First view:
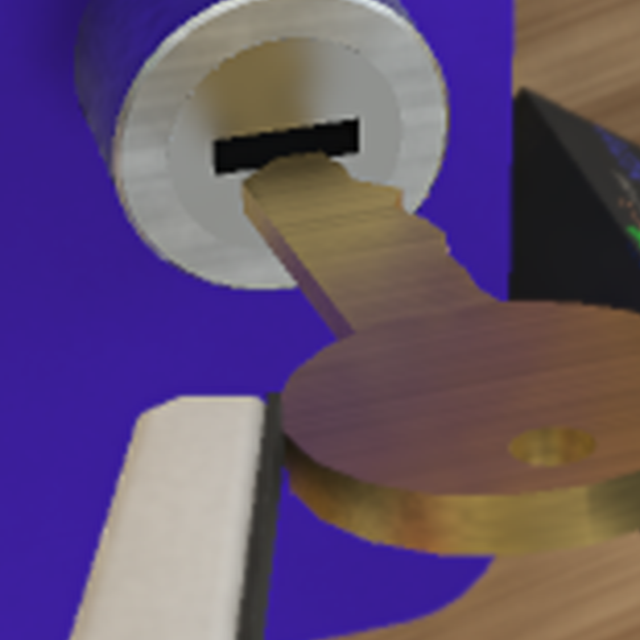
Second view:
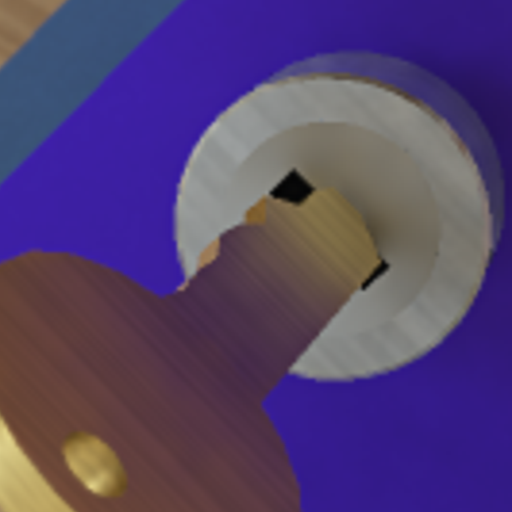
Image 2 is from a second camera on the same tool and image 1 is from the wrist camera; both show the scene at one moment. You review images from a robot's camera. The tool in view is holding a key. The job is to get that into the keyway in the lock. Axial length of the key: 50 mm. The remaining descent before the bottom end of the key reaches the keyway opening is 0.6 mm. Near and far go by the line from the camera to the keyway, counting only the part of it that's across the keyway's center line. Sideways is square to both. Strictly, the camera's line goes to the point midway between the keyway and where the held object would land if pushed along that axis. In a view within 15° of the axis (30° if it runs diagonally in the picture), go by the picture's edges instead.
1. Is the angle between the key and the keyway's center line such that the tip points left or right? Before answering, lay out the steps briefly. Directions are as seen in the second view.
Tip at (336, 210)
30 mm back along its center line: (182, 371)
If it were straight, that would be at (258, 306)
The difference has a component of 76.9 px left
At about 18.0 px/mm, that's 76.9 / 18.0 = 4.3 mm
Its rear end leans asin(4.3 / 30) = 8° that way, so its tip points right
Answer: right
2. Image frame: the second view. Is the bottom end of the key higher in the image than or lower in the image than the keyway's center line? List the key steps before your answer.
Tip at (336, 210), keyway at (329, 229)
Gap along the axis ≈ 0.6 mm
Pushed straight in, it lands at (338, 208)
Its miss has a component of 21.4 px up in the image
Scale that way ≈ 14.61 px/mm
Offset = 21.4 / 14.61 = 1.5 mm
Answer: higher
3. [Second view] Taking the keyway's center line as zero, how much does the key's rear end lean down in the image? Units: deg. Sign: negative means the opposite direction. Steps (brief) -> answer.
Tip at (336, 210)
30 mm back along its center line: (182, 371)
If it were straight, that would be at (258, 306)
The difference has a component of 72.1 px down in the image
At about 17.56 px/mm, that's 72.1 / 17.56 = 4.1 mm
Its rear end leans asin(4.1 / 30) = 8° that way, so its tip points up in the image
Answer: 8
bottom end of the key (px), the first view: (299, 170)
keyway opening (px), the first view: (286, 146)
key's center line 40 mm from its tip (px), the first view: (515, 428)
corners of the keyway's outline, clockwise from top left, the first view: (211, 139), (358, 117), (359, 153), (213, 175)
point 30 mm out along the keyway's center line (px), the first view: (435, 424)
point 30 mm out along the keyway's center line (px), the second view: (249, 329)
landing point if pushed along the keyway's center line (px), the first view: (297, 165)
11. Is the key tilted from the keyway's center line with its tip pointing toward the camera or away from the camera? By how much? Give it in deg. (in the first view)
away, 10°
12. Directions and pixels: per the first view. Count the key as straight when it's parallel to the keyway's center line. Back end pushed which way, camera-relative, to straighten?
Away from the camera.
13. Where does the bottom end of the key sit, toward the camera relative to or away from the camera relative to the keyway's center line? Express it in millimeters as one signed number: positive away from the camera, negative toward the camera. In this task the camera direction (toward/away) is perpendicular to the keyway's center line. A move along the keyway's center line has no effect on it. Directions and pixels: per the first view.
1.6
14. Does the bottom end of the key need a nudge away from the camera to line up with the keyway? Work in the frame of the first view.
no
